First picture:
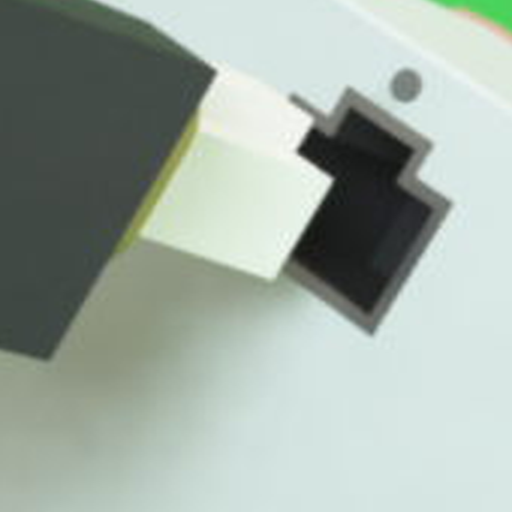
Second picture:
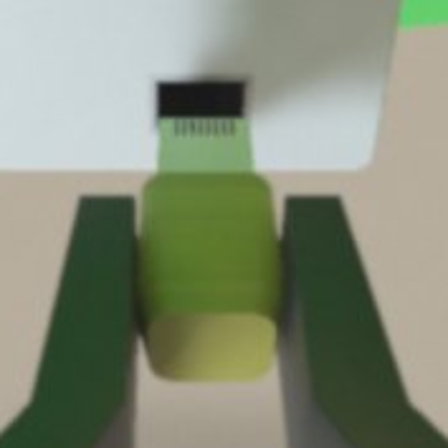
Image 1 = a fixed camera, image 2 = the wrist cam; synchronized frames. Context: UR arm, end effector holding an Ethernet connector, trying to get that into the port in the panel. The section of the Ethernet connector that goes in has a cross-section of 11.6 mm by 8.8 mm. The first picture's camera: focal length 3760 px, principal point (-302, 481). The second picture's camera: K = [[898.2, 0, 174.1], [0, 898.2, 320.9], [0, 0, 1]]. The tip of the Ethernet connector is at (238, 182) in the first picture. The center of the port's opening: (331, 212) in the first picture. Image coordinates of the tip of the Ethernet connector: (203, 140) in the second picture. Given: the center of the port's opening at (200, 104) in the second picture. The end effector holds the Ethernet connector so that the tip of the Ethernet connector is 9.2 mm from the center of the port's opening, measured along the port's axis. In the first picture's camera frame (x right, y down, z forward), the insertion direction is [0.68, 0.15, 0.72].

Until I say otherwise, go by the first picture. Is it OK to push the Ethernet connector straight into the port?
Yes. It's lined up and straight, so guide it straight in.
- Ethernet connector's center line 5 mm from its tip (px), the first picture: (187, 164)
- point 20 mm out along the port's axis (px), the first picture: (130, 140)
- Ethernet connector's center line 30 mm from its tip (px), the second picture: (209, 297)
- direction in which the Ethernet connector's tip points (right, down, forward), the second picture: [0.00, -0.70, 0.71]
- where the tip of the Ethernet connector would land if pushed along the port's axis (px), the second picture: (201, 103)
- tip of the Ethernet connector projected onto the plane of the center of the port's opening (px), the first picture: (327, 214)
